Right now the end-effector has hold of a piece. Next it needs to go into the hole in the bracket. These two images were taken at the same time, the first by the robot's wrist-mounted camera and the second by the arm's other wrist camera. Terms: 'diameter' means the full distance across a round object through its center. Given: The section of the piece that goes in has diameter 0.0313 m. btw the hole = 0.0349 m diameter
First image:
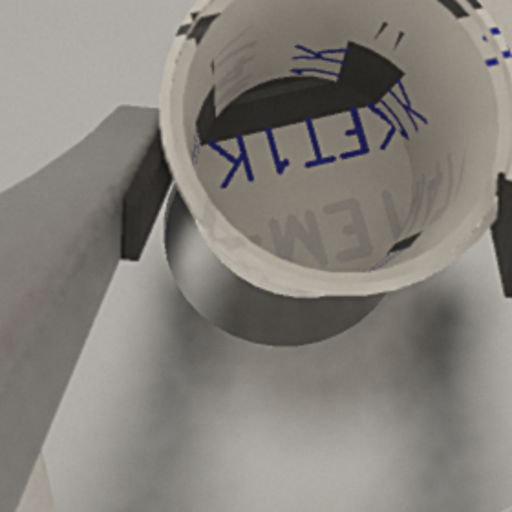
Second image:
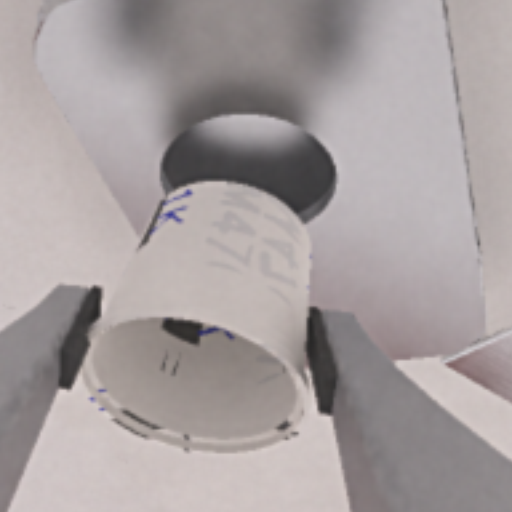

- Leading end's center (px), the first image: [304, 182]
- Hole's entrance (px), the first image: [284, 227]
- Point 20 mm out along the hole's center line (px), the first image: [284, 183]
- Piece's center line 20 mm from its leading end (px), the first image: [326, 144]
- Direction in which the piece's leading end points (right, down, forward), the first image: [-0.14, 0.21, 0.97]
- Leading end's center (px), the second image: [229, 243]
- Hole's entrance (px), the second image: [247, 180]
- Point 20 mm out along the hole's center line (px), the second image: [241, 261]
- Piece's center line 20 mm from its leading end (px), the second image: [208, 323]
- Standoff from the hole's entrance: 14 mm
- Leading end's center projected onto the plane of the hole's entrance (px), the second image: [234, 187]
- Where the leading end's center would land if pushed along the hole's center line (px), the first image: [303, 213]
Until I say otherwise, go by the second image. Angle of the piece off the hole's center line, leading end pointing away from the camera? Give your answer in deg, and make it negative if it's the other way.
5
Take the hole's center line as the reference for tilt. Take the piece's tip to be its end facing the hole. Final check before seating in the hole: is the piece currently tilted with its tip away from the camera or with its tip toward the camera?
It is tilted with its tip 5° away from the camera.
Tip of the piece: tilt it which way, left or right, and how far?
7° to the left
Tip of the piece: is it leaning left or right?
Right.
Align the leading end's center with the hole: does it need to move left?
No
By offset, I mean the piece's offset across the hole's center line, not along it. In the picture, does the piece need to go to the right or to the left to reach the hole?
It needs to go to the right.
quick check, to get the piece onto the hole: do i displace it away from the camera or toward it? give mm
toward the camera, 2 mm
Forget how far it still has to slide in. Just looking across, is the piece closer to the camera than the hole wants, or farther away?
farther away
